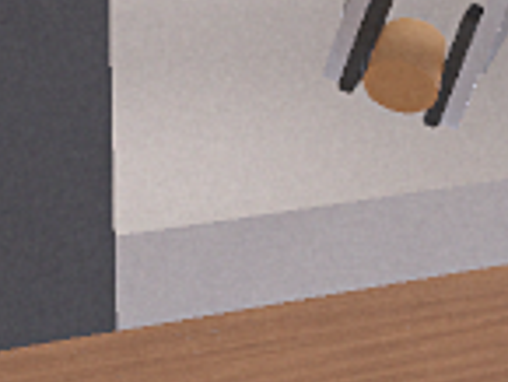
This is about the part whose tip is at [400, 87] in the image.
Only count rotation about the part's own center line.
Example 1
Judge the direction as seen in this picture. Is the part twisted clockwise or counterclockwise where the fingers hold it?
counterclockwise
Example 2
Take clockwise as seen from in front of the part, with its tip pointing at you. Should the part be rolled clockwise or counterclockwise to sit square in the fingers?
clockwise
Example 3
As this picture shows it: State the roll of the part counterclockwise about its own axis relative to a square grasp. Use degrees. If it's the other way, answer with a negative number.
6
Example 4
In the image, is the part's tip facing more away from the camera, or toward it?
toward
